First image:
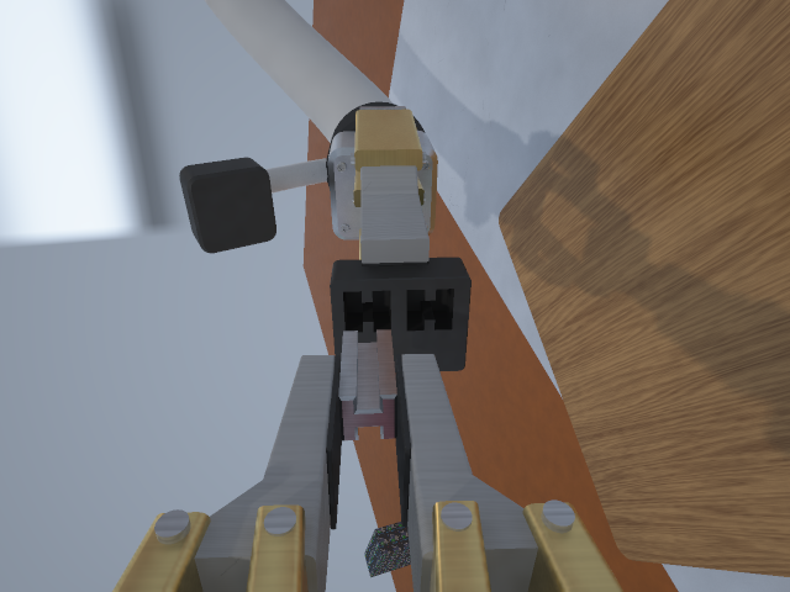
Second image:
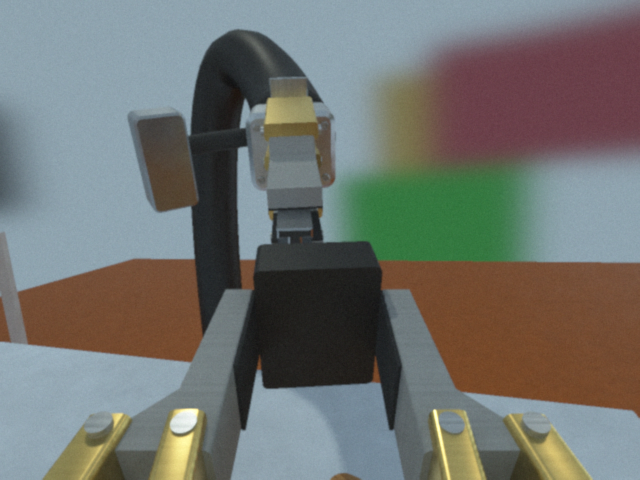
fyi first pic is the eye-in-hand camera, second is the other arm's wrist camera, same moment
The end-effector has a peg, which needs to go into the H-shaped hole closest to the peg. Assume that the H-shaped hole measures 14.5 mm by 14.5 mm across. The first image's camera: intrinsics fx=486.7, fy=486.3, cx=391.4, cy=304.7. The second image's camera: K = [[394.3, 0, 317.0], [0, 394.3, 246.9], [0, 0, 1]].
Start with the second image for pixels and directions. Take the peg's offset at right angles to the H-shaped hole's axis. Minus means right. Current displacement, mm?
-1 mm

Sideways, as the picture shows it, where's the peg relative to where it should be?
Too far right

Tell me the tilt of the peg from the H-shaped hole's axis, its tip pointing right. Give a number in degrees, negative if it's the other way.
0

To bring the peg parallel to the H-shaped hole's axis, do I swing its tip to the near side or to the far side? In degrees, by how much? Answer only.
0°

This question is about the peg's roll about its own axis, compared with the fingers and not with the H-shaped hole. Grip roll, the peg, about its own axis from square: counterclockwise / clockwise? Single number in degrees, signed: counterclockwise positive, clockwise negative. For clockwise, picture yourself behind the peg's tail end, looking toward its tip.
1
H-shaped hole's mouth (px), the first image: [367, 312]
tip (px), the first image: [367, 349]
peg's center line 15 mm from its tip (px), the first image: [368, 382]
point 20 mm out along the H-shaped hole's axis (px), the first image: [367, 347]
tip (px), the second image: [295, 245]
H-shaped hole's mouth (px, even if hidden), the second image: [294, 274]
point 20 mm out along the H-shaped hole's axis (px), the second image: [293, 245]
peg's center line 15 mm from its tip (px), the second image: [294, 227]
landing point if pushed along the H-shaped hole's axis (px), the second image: [296, 274]
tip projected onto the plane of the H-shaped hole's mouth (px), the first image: [367, 313]
